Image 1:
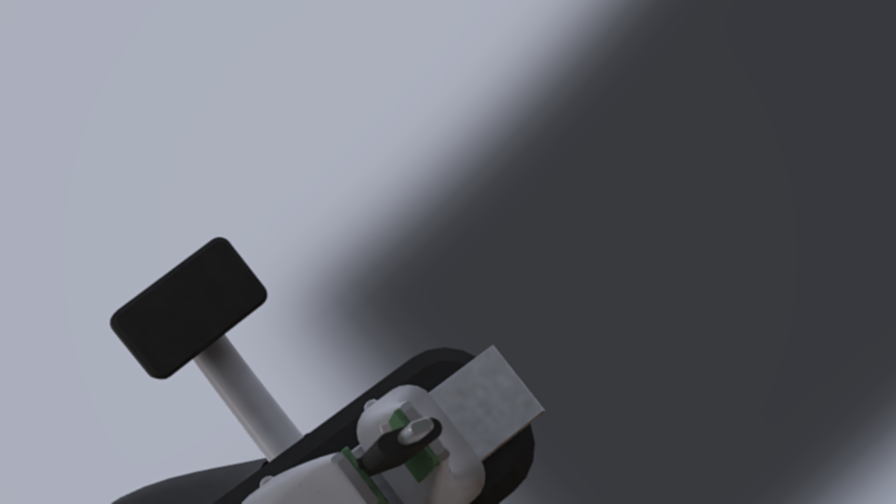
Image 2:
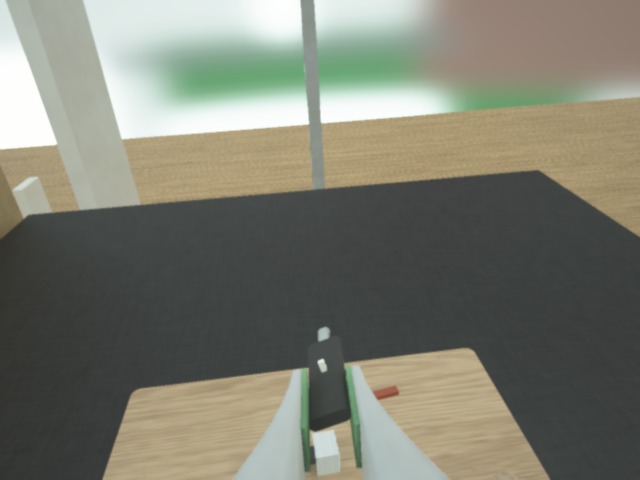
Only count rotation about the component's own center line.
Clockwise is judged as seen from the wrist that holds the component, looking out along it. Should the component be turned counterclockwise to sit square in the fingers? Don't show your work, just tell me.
No
